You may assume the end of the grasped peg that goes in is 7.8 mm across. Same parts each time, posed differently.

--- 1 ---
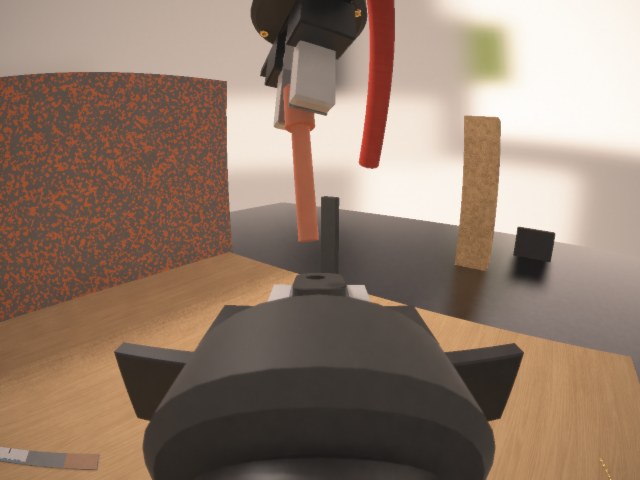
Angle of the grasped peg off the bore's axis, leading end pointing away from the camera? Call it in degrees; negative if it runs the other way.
-10
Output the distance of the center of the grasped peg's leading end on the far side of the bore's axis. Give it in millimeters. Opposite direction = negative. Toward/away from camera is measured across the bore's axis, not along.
-3.4
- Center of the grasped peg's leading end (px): [308, 240]
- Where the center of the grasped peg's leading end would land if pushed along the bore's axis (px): [308, 279]
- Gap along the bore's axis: 15.0 mm

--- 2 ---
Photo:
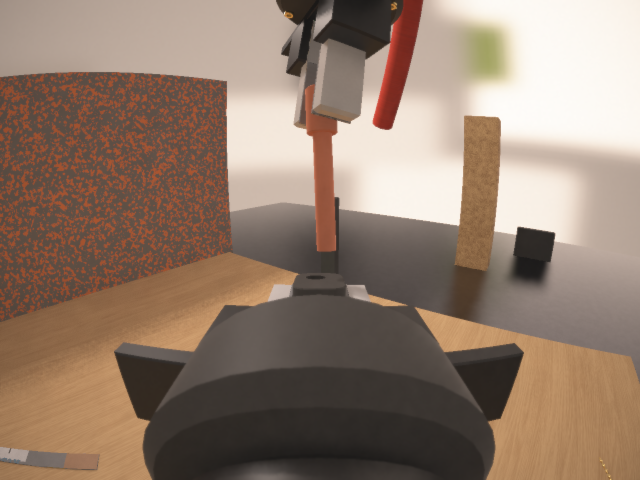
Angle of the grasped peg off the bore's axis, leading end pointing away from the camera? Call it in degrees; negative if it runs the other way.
1
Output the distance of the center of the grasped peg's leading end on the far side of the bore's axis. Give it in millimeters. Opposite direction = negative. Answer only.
2.3
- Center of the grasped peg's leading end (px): [326, 250]
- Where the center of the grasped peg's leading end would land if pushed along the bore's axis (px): [326, 276]
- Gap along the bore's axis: 10.7 mm

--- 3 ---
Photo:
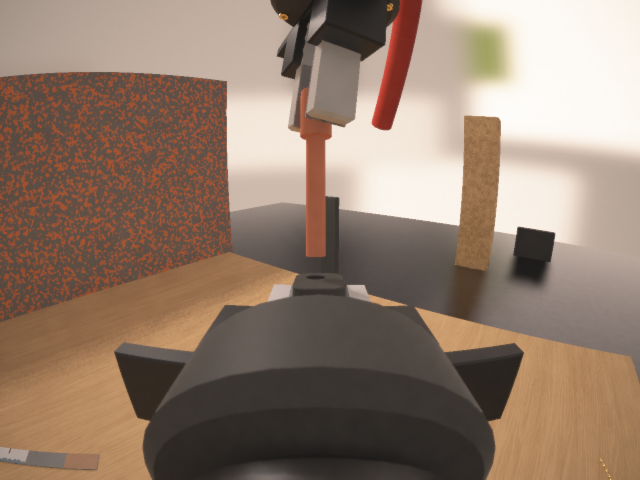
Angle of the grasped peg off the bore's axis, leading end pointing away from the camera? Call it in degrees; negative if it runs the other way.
0
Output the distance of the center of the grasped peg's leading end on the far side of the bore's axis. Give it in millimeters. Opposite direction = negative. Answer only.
0.0
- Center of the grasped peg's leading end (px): [315, 255]
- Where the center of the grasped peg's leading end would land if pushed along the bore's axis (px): [315, 277]
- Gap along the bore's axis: 8.7 mm

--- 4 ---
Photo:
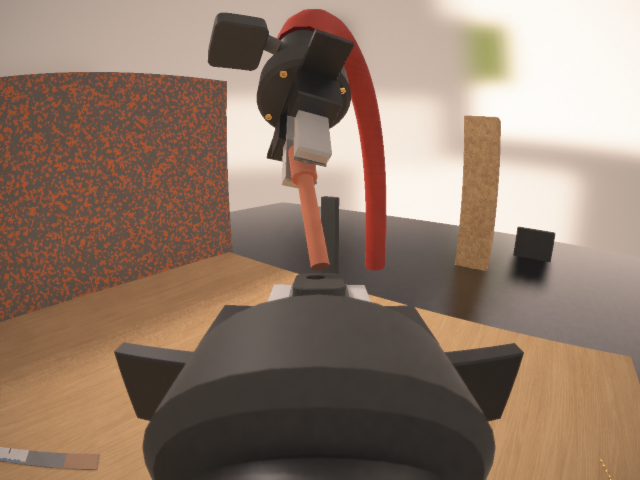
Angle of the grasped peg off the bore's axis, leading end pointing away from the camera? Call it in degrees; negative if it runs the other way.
-33
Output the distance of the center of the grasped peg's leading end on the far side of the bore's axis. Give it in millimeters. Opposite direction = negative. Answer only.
4.4
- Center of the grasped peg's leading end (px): [320, 266]
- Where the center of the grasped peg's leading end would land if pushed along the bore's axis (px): [320, 275]
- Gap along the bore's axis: 3.5 mm
